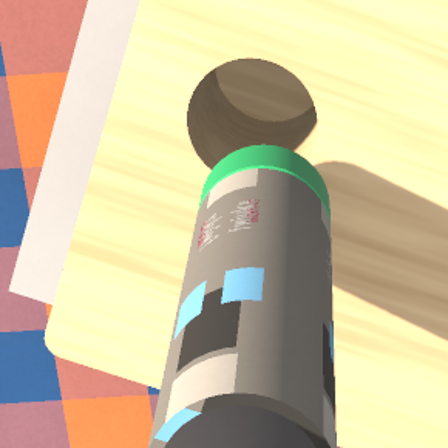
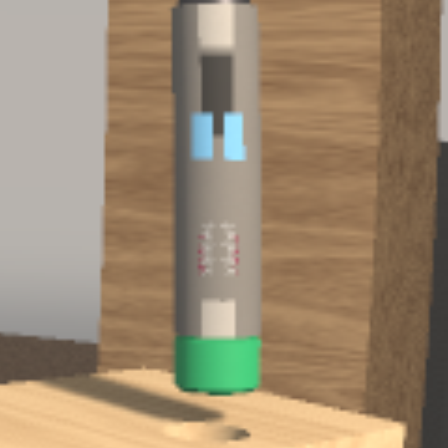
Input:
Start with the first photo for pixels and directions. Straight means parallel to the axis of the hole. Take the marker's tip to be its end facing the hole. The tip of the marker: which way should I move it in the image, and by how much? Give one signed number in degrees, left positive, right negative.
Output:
-3°

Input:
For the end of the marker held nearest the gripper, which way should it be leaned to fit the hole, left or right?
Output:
left

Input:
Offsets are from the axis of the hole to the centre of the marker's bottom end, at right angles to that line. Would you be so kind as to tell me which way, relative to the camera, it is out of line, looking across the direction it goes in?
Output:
Away from the camera

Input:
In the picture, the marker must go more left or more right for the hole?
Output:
More left
